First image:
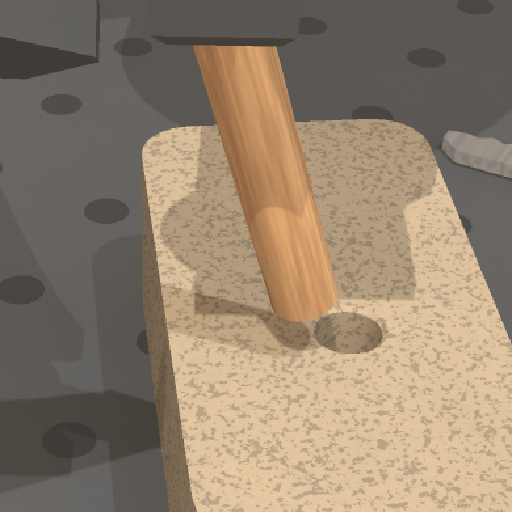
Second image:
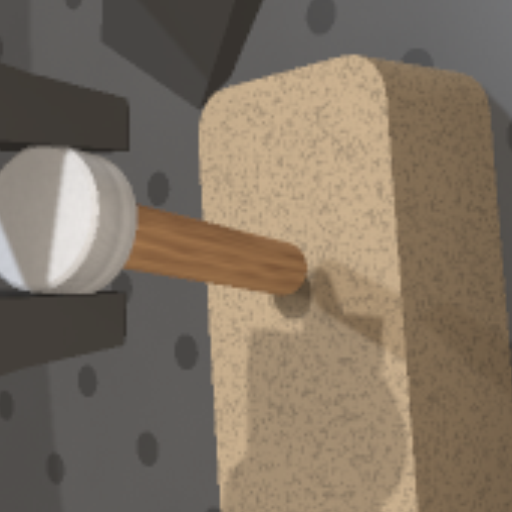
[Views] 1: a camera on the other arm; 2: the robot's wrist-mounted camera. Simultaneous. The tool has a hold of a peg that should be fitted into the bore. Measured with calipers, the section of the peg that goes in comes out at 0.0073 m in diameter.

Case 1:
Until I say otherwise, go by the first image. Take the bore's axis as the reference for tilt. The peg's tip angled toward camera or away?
away

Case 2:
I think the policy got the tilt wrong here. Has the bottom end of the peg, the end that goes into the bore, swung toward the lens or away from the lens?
away

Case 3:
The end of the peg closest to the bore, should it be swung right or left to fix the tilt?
It should be swung left.

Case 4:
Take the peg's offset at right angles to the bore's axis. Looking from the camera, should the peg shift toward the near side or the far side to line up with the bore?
Far side

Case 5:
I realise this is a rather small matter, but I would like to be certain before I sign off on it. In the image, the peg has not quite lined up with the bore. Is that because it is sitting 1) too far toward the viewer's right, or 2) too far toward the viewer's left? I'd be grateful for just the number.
2

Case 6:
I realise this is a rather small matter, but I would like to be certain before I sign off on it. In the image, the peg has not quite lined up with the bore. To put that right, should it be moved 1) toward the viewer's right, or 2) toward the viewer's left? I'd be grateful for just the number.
1
